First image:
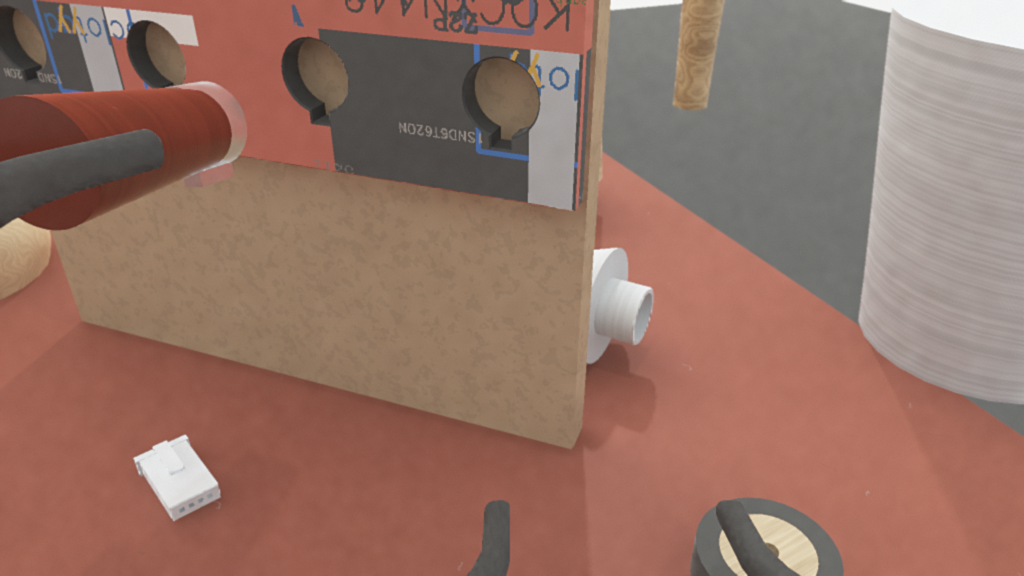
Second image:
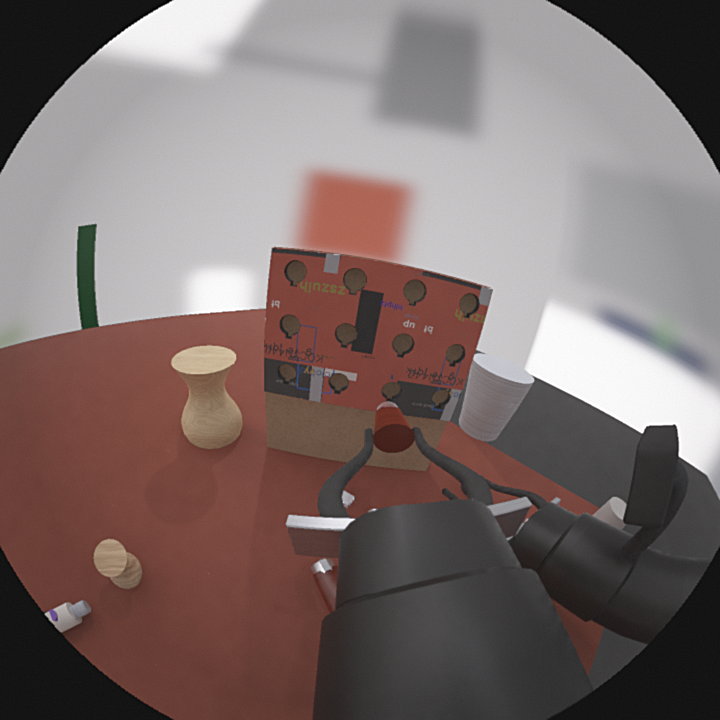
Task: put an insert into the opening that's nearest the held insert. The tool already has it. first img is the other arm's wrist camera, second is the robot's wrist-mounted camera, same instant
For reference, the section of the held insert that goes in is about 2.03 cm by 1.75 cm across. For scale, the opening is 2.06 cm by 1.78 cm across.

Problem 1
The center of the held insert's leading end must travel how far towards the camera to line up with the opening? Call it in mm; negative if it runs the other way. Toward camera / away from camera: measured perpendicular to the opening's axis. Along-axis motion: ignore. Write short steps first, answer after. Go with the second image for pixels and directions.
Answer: The second image: tip at (387, 411), opening at (391, 391)
The first image: tip at (214, 123), opening at (314, 76)
Let g be the gap along the axis, d the offset away from the second image's camera, and s the offset to the right in the second image
s ≈ -5.9 mm
In the second image it looks 15.3 mm out along the axis: 0.49 g + 0.87 d + 0.02 s = 15.3
In the first image it looks 23.4 mm out along the axis: 0.62 g + 0.09 d - 0.78 s = 23.4
Solving: g = 30.2 mm, d = 0.7 mm
=> 0.7

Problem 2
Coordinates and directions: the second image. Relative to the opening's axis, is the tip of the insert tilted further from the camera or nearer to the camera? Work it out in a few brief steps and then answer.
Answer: If it were straight, the insert would be seen about 34° from end-on
It's seen about 26° from end-on
Its rear end leans 34 - 26 = 8° nearer to the camera, so its tip points further from the camera
=> Further

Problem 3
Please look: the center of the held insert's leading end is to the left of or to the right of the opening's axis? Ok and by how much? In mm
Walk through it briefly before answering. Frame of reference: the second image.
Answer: Tip at (387, 411), opening at (391, 391)
Gap along the axis ≈ 30.4 mm
Pushed straight in, it lands at (385, 392)
Its miss has a component of 6.5 px to the left
Scale that way ≈ 1.11 px/mm
Offset = 6.5 / 1.11 = 5.9 mm
=> Left, 5.9 mm

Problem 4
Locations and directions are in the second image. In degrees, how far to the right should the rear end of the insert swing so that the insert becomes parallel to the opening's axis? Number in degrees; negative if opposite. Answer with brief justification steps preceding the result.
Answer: Tip at (387, 411)
30 mm back along its center line: (391, 429)
If it were straight, that would be at (389, 434)
The difference has a component of 2.5 px to the right
At about 1.44 px/mm, that's 2.5 / 1.44 = 1.7 mm
Its rear end leans asin(1.7 / 30) = 3° that way, so its tip points to the left
=> -3

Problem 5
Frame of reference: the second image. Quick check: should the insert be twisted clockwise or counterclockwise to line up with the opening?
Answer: clockwise

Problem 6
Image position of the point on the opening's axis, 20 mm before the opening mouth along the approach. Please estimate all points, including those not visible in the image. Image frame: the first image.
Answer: (263, 100)

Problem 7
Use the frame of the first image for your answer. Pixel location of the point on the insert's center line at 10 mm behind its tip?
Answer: (180, 131)

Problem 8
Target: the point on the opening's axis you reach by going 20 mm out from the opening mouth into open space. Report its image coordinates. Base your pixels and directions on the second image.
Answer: (393, 402)

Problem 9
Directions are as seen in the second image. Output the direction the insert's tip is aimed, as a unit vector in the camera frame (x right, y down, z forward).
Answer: [0.00, -0.23, 0.97]

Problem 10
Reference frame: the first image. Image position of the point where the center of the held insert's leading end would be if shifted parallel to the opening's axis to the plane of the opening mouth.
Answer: (297, 84)
